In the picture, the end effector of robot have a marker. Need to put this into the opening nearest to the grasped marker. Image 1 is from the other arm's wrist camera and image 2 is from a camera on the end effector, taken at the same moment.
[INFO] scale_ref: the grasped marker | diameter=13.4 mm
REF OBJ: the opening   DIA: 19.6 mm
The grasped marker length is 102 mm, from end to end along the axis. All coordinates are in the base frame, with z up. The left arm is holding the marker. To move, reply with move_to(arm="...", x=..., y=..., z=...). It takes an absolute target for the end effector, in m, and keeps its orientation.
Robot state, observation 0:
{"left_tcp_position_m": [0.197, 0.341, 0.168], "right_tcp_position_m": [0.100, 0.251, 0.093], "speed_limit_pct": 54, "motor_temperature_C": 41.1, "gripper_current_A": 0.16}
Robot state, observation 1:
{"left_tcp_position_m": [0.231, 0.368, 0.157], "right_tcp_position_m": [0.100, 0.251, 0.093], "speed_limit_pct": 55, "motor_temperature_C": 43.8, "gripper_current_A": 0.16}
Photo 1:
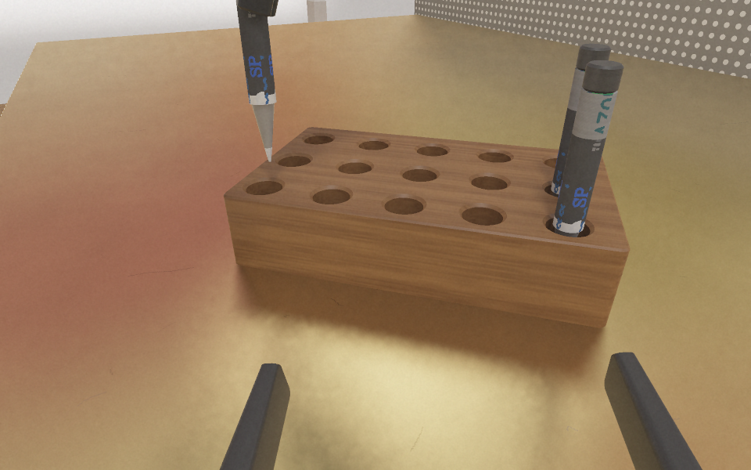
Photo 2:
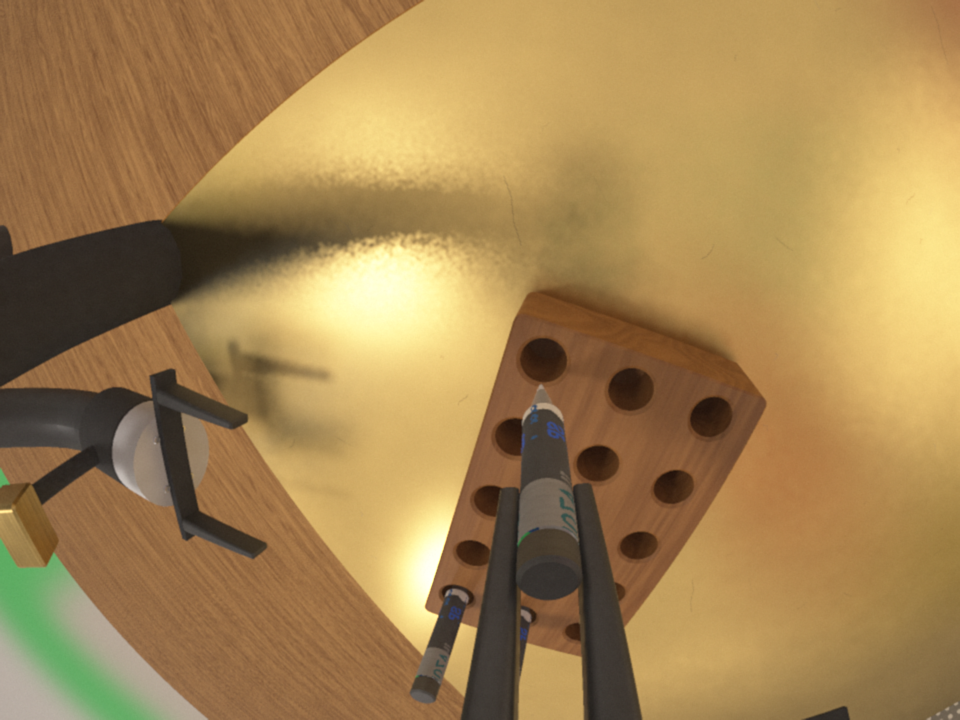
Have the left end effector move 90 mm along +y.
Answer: move_to(arm="left", x=0.231, y=0.458, z=0.157)
